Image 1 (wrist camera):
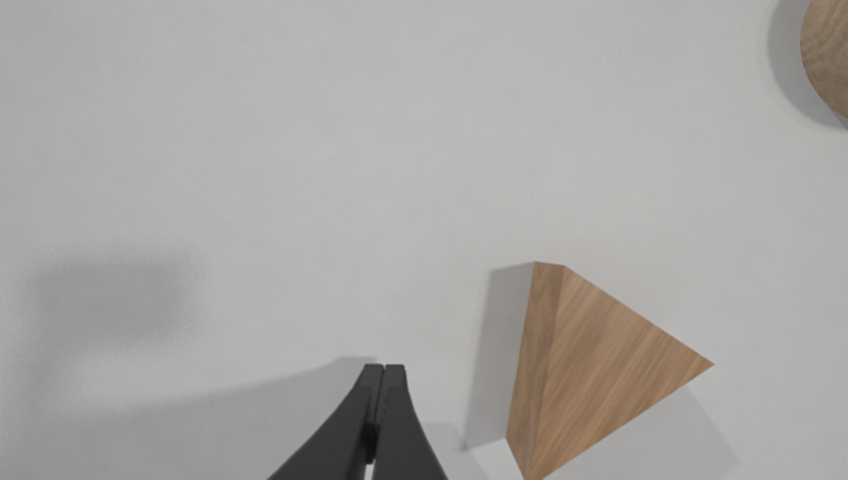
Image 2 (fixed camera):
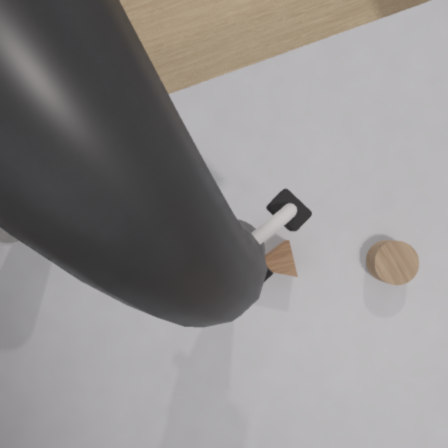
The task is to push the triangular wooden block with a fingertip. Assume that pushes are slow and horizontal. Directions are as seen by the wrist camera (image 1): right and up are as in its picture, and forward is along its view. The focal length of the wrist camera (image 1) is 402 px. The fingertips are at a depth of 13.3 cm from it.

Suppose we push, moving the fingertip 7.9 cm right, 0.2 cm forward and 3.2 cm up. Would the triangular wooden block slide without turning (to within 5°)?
No
